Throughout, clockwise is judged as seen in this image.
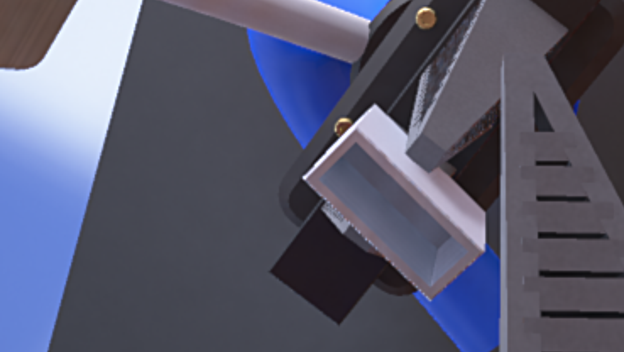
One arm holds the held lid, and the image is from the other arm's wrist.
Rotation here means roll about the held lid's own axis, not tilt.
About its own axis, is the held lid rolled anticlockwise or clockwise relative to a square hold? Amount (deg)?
clockwise, 8°
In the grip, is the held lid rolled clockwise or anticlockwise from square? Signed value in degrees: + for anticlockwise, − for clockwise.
-8
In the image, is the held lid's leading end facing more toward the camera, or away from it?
toward
